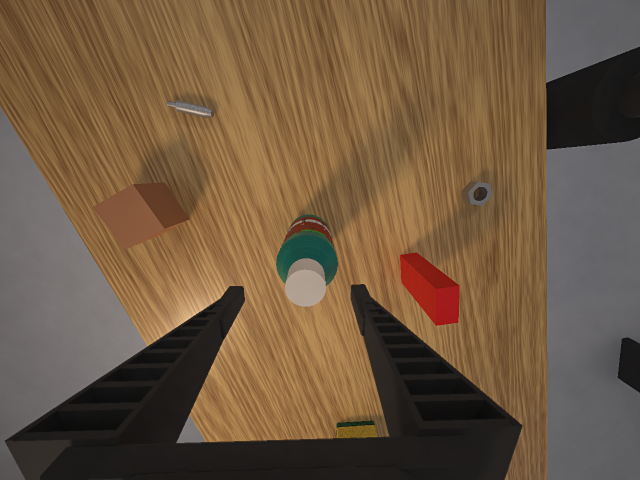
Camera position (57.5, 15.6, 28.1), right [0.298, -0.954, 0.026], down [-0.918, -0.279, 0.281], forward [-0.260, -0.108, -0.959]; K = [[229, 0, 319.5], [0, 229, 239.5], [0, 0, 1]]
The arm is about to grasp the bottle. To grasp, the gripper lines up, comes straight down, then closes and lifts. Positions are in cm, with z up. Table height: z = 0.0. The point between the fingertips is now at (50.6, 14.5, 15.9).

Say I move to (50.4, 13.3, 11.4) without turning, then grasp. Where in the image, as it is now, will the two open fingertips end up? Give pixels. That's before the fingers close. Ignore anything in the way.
(275, 271) and (355, 270)

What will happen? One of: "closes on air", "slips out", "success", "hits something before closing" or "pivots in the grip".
success
